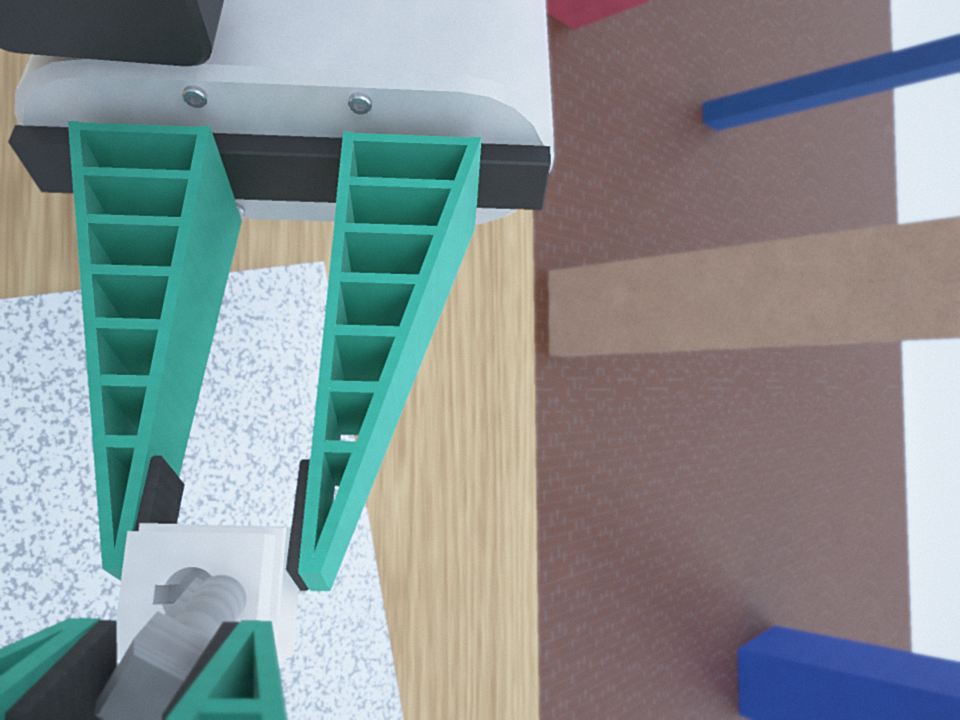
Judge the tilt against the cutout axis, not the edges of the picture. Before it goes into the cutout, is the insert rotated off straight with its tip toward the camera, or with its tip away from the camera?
It's rotated with its tip toward the camera.
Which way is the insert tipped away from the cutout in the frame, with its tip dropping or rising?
rising
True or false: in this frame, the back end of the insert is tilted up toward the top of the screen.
False
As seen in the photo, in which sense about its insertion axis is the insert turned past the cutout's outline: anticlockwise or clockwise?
clockwise
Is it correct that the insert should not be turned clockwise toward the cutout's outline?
Yes
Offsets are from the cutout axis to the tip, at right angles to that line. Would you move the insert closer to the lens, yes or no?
No
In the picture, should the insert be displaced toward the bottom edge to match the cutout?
No
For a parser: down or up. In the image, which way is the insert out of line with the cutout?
down
